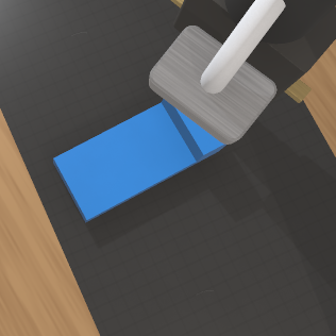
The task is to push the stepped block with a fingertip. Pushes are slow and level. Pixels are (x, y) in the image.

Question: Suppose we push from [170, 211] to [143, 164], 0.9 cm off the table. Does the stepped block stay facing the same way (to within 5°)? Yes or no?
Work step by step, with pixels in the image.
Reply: In the image, it goes mostly up.
The center of mass is at [149, 147].
The push's line passes left of the center of mass.
Pushing up, left of the center of mass, turns it clockwise.
Answer: No
